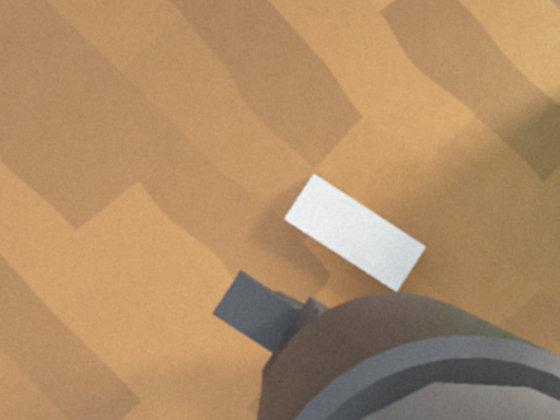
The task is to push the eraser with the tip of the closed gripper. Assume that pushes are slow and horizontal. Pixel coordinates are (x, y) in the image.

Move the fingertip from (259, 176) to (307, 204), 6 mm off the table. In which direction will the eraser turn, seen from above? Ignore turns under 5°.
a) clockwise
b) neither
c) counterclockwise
b
